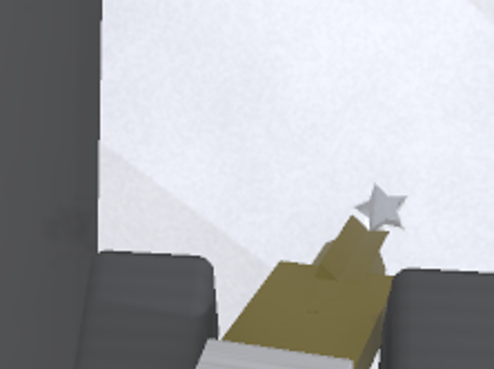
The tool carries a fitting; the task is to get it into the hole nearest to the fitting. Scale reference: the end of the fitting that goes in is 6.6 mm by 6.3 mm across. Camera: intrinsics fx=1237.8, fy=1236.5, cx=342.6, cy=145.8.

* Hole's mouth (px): (380, 211)
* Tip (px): (363, 241)
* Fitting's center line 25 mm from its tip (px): (305, 340)
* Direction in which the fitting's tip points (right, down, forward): [0.20, -0.25, 0.95]
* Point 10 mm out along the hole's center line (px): (374, 235)
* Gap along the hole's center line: 4.22 cm
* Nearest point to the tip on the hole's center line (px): (347, 338)
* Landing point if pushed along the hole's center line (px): (393, 135)
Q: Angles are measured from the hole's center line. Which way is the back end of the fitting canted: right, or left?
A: It's canted left.
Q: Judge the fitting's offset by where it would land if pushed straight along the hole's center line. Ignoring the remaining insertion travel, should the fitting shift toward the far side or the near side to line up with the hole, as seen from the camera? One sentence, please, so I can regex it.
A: It should shift toward the far side.
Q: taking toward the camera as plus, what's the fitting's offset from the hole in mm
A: +10.8 mm
